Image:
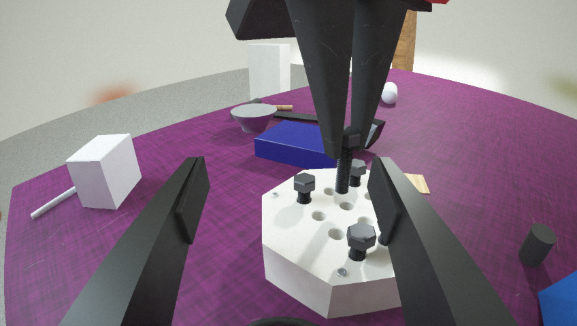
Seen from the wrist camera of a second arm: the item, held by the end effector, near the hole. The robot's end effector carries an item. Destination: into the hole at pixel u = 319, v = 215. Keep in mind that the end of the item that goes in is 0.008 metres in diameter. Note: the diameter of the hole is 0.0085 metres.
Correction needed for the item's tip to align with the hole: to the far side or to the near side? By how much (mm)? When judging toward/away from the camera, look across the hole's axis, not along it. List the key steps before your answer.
Bottom at [341, 190], hole at [319, 215]
Gap along the axis ≈ 11.8 mm
Pushed straight in, it lands at [339, 207]
Its miss has a component of 9.8 px to the far side
Scale that way ≈ 1.06 px/mm
Offset = 9.8 / 1.06 = 9.2 mm
=> near side, 9.2 mm
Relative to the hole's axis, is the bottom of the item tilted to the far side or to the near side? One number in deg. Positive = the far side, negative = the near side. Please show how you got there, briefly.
If it were straight, the item would be seen about 57° from end-on
It's seen about 54° from end-on
Its top leans 57 - 54 = 3° to the near side, so its bottom points to the far side
=> +3
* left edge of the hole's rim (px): [311, 214]
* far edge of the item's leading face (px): [341, 186]
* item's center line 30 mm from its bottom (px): [346, 143]
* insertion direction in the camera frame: [0.01, 0.88, 0.47]
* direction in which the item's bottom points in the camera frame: [0.02, 0.86, 0.52]
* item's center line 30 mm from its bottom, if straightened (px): [346, 141]
